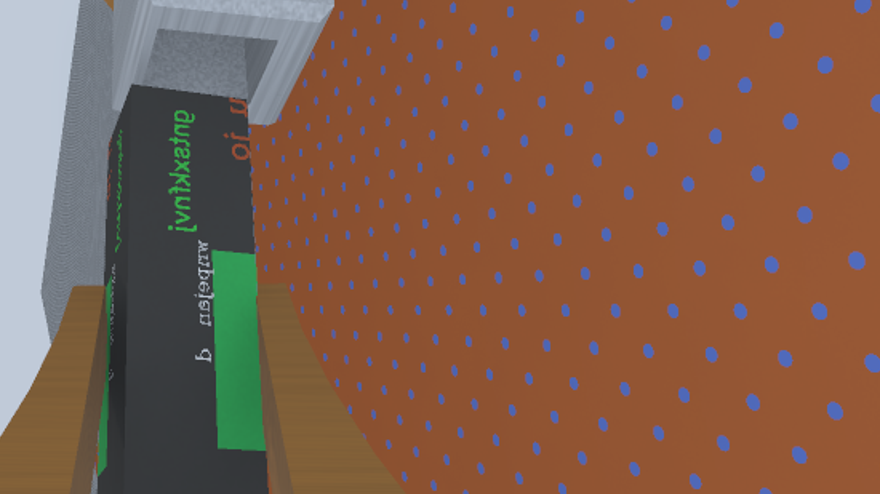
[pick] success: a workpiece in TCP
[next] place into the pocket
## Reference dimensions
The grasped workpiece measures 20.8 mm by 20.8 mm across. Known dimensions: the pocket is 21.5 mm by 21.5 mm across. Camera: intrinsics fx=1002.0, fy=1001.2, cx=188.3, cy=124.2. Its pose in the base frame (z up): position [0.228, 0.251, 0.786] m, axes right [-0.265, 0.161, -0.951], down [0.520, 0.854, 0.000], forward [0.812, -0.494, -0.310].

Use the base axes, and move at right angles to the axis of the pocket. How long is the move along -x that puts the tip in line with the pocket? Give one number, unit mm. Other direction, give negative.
+5.8
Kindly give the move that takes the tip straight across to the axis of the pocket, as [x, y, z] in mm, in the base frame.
[-5.8, 0.6, -4.3]
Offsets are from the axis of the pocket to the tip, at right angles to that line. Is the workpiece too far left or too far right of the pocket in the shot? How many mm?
Left, 5.9 mm
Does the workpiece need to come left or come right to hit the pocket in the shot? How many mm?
Right, 5.9 mm
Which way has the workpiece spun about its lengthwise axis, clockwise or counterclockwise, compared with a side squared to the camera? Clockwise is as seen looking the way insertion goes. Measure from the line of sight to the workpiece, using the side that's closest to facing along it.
Clockwise
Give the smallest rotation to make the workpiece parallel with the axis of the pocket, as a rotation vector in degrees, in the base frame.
[-1, 0, 0]
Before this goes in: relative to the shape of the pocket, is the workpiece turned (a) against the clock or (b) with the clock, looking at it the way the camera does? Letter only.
b
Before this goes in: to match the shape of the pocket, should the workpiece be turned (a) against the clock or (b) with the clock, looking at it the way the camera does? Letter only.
a
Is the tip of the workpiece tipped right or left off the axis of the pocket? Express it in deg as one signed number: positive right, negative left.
+1
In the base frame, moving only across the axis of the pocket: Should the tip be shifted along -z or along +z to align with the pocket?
-z
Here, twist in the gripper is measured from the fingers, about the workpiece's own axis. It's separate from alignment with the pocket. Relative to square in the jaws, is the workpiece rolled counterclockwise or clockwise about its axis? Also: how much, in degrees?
15° clockwise
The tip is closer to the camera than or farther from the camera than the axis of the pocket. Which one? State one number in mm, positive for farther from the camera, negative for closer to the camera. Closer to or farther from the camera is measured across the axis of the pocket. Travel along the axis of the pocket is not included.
+4.4
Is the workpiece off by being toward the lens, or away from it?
Away from the lens, 4.4 mm.
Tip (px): (175, 122)
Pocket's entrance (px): (205, 69)
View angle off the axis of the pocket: 55°
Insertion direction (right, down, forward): [-0.03, -0.85, 0.53]
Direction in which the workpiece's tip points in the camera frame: [-0.01, -0.85, 0.53]
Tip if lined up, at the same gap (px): (207, 108)
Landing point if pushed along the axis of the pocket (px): (174, 84)
